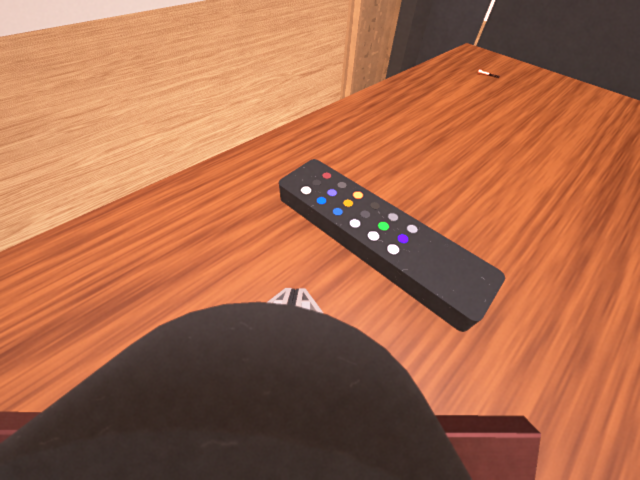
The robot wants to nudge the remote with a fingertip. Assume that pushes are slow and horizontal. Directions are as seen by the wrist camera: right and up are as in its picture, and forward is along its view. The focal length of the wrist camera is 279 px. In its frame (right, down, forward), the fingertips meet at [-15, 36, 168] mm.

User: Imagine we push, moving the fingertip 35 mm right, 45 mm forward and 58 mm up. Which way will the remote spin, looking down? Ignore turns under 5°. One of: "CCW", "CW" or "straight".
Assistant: CW

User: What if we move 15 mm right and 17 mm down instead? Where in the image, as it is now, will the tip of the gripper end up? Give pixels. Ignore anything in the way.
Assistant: [319, 328]

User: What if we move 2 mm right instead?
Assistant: [298, 299]
